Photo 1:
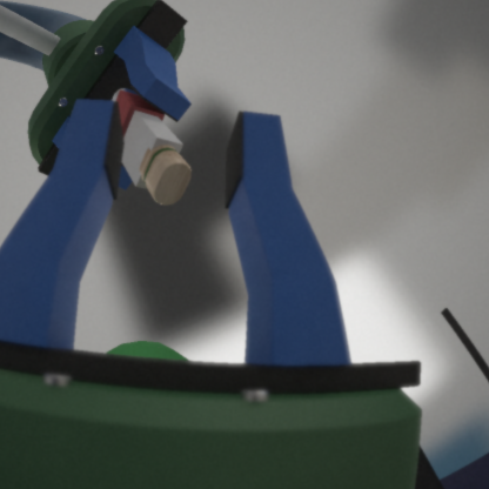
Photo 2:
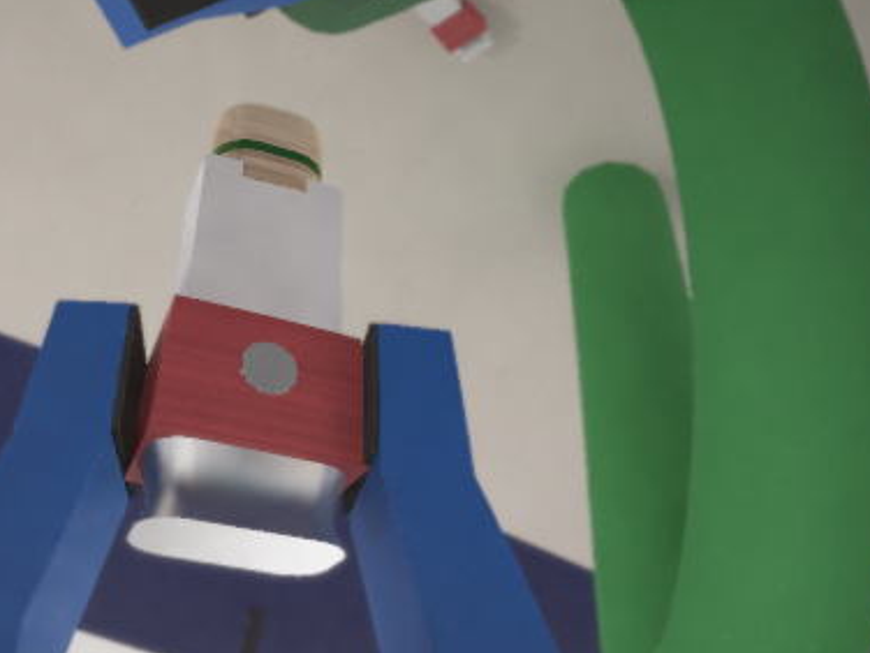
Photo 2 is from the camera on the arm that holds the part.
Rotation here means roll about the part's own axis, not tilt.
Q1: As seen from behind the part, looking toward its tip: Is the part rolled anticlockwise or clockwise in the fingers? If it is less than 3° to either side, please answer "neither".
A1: Clockwise
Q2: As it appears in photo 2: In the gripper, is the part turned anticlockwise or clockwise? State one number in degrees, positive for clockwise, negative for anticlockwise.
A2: +15
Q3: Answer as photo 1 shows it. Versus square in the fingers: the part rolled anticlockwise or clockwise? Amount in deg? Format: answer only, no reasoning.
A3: Anticlockwise, 15°
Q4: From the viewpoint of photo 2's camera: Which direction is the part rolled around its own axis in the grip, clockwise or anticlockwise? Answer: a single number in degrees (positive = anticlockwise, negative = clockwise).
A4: -15
